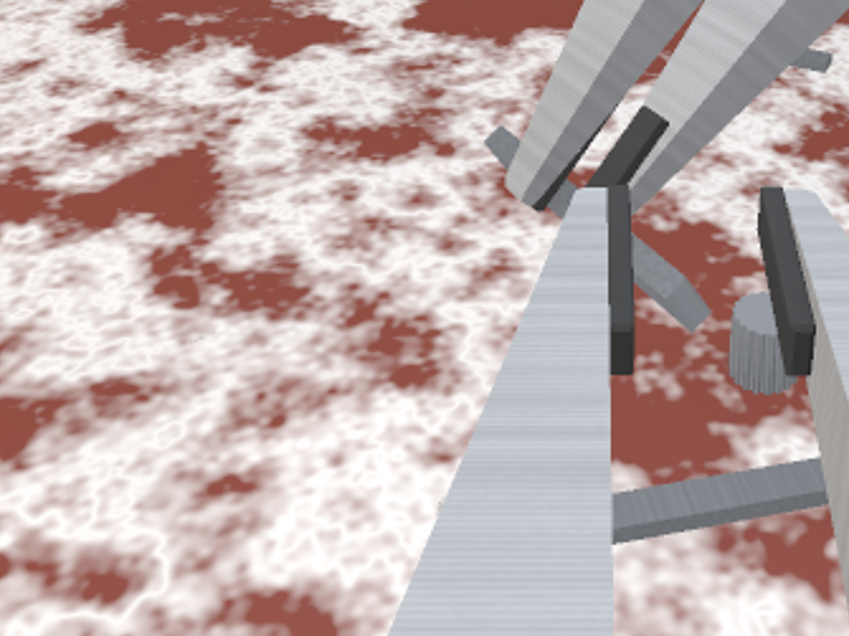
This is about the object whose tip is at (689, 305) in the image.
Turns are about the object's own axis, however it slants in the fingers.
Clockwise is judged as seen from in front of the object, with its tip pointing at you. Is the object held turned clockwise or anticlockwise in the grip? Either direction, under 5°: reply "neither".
Clockwise

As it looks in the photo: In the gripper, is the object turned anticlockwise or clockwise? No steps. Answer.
Clockwise

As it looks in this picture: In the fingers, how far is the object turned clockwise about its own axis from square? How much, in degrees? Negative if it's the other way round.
14

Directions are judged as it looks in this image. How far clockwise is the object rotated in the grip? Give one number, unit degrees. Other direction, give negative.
14
